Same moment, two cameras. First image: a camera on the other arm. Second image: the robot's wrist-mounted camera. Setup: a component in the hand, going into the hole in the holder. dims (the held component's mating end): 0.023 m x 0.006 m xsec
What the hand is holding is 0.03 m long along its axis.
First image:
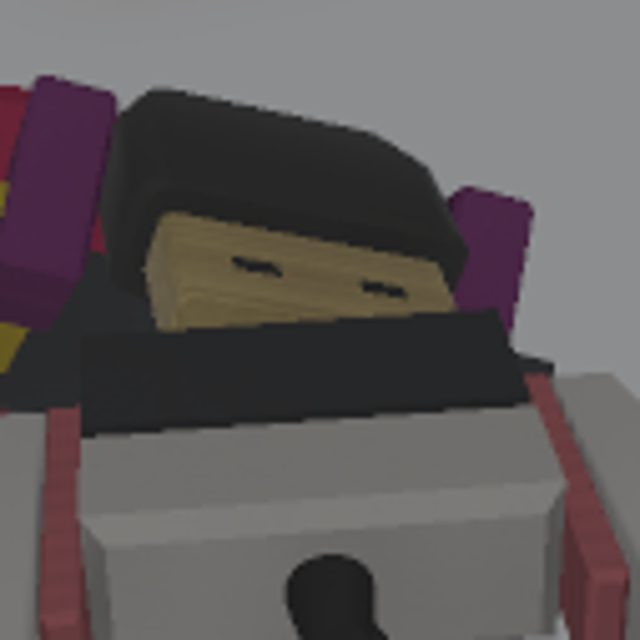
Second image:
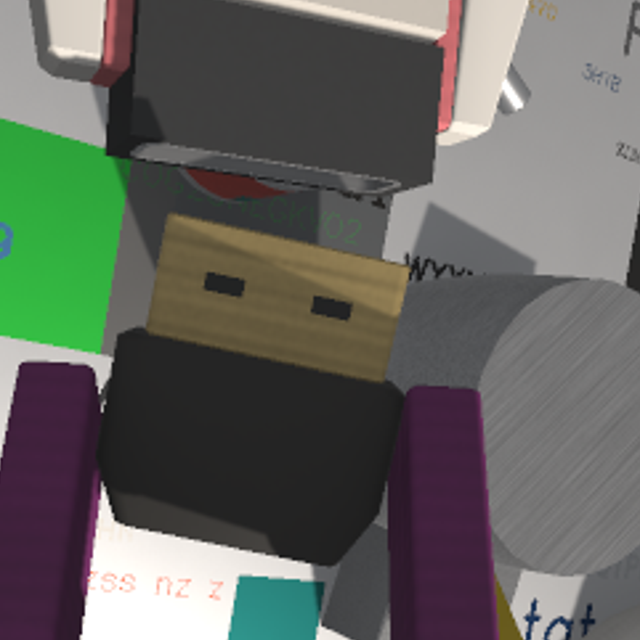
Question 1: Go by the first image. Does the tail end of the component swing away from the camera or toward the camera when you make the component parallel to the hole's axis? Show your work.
Leading end at [322, 352]
20 mm back along its center line: [274, 211]
If it were straight, that would be at [297, 238]
The difference has a component of 32.6 px toward the camera
At about 11.31 px/mm, that's 32.6 / 11.31 = 2.9 mm
Its tail end leans asin(2.9 / 20) = 8° that way, so its leading end points away from the camera
Answer: away
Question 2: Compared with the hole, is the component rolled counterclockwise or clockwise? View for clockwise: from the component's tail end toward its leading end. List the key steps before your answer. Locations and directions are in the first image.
Across its leading end, its midline runs from [171, 327] to [464, 376]
Matched to the hole, that would run from [165, 371] to [475, 334]
So it's rolled about 19° counterclockwise
Answer: counterclockwise
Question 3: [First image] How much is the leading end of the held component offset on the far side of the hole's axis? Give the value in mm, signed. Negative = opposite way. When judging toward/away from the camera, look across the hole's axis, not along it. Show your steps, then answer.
The first image: leading end at [322, 352], hole at [293, 394]
The second image: leading end at [290, 239], hole at [268, 169]
Let g be the gap along the axis, d the offset away from the first image's camera, and s the offset to the right in the first image
s ≈ 2.6 mm
In the first image it looks 2.6 mm out along the axis: 0.49 g - 0.87 d + 0.02 s = 2.6
In the second image it looks 6.2 mm out along the axis: 0.98 g - 0.16 d + 0.08 s = 6.2
Solving: g = 6.2 mm, d = 0.6 mm
Answer: 0.6
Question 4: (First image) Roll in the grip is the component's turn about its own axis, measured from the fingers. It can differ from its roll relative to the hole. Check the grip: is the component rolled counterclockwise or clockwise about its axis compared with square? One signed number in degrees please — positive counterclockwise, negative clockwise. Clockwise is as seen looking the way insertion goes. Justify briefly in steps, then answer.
Across its leading end, its midline runs from [171, 327] to [464, 376]
Square in the fingers, that would run from [170, 329] to [465, 374]
So it's rolled about 1° counterclockwise
Answer: 1
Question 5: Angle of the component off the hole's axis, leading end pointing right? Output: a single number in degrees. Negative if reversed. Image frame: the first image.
4
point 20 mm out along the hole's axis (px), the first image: [271, 271]
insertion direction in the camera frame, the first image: [0.11, 0.55, -0.83]
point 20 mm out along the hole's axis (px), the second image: [251, 383]
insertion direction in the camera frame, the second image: [0.08, -0.99, -0.09]
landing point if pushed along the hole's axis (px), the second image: [295, 173]
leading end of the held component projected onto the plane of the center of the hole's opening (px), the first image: [331, 393]
